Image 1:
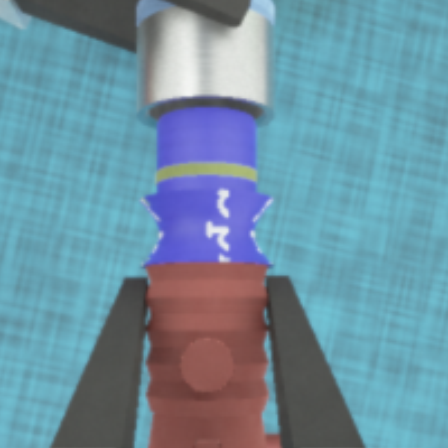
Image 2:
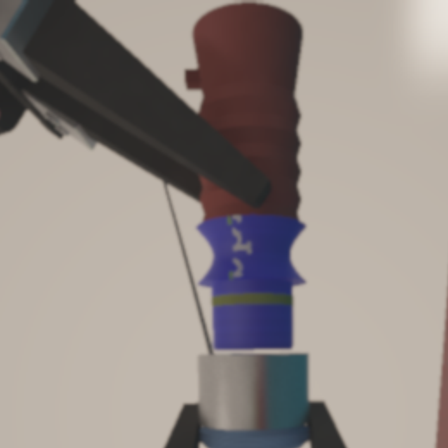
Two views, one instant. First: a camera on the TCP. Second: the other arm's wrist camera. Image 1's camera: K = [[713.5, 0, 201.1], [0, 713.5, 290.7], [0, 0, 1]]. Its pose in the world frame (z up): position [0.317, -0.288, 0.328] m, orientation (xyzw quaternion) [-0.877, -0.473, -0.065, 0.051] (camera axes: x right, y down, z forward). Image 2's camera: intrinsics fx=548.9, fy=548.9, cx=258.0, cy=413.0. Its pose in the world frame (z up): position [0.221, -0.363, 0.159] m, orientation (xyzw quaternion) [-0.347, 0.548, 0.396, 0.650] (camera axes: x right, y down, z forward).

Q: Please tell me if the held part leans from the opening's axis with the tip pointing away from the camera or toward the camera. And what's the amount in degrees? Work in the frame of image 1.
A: 0 deg
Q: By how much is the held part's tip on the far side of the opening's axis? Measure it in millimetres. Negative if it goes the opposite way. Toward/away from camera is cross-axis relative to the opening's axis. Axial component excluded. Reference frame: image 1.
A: +0.1
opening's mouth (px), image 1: (205, 117)
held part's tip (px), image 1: (206, 121)
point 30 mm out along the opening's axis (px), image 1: (206, 261)
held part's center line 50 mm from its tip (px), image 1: (207, 362)
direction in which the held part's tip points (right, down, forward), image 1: [0.00, -1.00, 0.04]
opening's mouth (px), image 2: (253, 353)
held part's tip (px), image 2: (253, 350)
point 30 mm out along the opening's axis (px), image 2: (251, 233)
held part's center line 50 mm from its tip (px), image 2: (249, 145)
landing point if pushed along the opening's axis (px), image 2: (253, 353)
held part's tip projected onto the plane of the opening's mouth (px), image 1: (206, 117)
